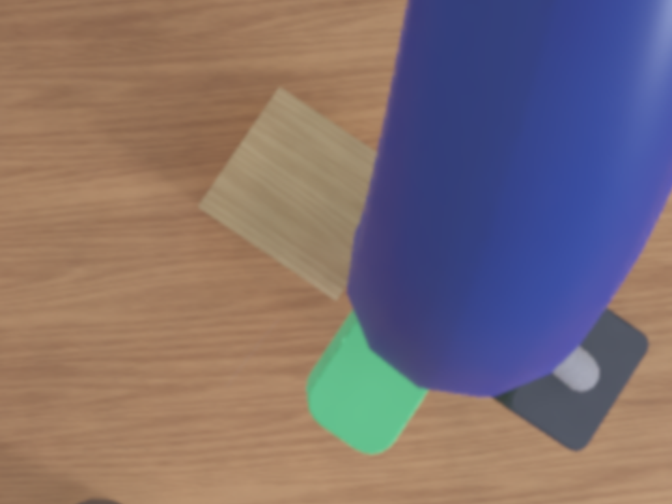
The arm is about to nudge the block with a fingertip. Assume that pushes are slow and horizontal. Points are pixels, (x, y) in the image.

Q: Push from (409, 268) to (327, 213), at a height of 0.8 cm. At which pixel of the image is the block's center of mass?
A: (307, 195)

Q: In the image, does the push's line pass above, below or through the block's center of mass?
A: Through it

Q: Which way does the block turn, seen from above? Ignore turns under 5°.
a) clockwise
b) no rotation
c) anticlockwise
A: b
